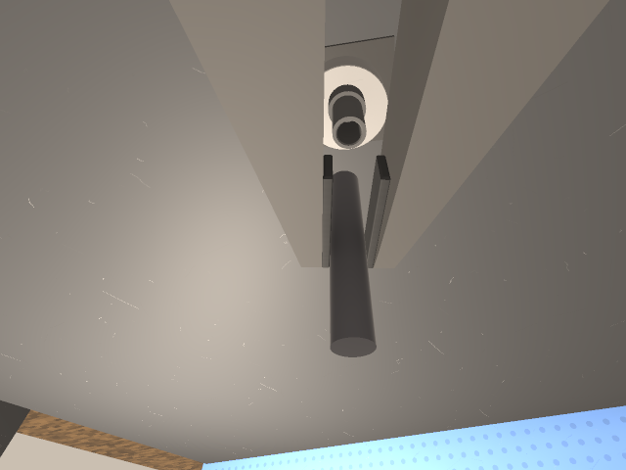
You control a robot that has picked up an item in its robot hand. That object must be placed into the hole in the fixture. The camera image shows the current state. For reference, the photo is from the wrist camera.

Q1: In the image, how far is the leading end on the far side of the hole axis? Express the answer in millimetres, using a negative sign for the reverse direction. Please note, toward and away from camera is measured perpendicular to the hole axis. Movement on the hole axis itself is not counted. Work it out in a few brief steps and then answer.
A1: Leading end at [343, 182], hole at [349, 133]
Gap along the axis ≈ 44.8 mm
Pushed straight in, it lands at [340, 129]
Its miss has a component of 4.7 px closer to the camera
Scale that way ≈ 2.0 px/mm
Offset = 4.7 / 2.0 = 2.4 mm
Answer: -2.4
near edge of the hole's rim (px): [348, 121]
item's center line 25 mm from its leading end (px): [346, 231]
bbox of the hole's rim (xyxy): [337, 121, 361, 144]
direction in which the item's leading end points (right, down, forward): [0.02, -0.72, 0.69]
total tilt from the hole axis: 4°
